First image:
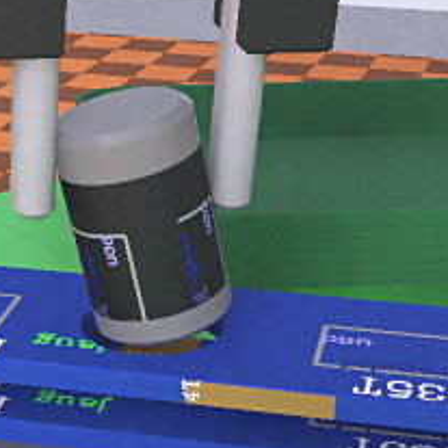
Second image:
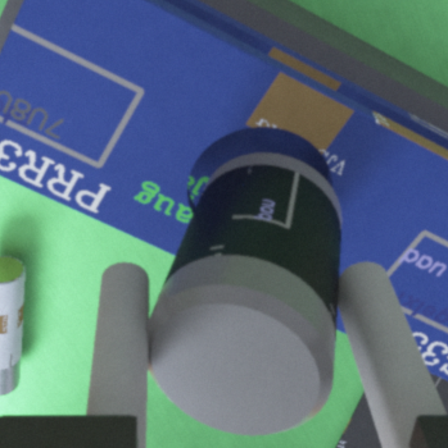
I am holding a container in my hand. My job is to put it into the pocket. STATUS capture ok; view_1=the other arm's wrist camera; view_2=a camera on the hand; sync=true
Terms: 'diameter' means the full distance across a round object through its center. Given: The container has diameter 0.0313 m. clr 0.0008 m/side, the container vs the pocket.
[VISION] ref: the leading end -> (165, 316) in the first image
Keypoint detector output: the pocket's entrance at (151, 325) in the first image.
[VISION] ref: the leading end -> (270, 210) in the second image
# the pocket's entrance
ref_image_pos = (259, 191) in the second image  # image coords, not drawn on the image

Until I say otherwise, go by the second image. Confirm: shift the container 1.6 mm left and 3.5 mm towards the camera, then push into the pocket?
Not yet. Swing the container's back end 13° right and 3° away from the camera, pivoting on its leading end. Then make that move, and guide it straight in.
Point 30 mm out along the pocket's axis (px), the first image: (153, 200)
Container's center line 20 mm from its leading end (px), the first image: (147, 237)
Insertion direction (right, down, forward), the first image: [0.01, 0.88, 0.48]
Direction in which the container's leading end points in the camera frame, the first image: [0.23, 0.84, 0.50]
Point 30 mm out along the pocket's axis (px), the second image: (274, 275)
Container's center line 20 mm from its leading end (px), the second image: (257, 263)
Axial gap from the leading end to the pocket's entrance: 3.2 mm
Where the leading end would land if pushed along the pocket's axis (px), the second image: (268, 203)
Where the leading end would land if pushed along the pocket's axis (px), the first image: (165, 329)
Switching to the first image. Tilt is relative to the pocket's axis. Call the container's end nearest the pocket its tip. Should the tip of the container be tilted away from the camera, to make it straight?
No
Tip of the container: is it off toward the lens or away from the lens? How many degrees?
Away from the lens, 3°
